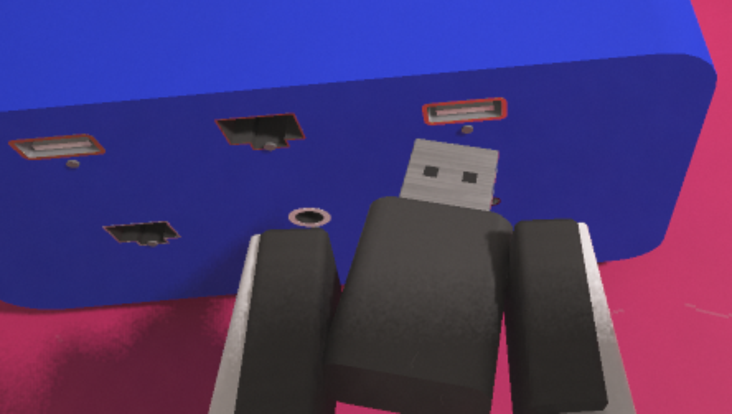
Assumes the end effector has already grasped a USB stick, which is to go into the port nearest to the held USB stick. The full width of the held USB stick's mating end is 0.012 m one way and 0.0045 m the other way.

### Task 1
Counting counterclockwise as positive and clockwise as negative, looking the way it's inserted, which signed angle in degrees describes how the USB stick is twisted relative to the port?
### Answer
-7°
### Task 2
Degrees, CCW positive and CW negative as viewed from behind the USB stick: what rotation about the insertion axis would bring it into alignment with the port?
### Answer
7°
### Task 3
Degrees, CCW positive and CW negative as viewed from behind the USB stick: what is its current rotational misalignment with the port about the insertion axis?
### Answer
-7°
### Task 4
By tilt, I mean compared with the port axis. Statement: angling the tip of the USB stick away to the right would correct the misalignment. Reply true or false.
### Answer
false
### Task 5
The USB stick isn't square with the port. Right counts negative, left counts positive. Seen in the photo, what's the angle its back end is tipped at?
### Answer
12°
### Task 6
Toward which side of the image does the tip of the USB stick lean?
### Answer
Right
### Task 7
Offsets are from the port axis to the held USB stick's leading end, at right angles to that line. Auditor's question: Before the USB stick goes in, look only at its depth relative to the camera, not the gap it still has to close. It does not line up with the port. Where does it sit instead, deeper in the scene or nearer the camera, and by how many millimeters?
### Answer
Nearer the camera, 10 mm
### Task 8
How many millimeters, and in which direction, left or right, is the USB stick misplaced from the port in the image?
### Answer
2 mm, left
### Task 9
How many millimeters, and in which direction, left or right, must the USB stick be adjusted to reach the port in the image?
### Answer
2 mm, right
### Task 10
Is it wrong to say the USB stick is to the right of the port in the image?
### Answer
Yes
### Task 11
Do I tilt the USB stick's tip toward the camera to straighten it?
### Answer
Yes.
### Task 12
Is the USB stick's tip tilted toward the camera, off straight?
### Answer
No.
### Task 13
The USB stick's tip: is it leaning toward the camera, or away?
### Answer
away
